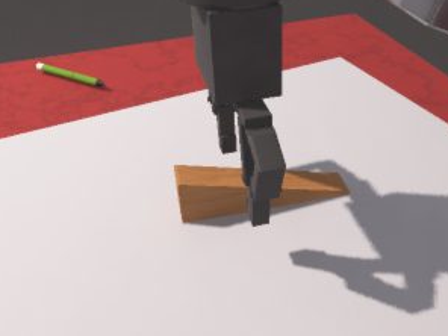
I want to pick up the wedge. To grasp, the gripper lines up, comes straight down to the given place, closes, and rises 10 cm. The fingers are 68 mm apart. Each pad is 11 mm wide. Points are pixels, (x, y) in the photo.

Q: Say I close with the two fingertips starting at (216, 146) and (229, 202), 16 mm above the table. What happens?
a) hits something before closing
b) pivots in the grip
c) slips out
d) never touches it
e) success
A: e
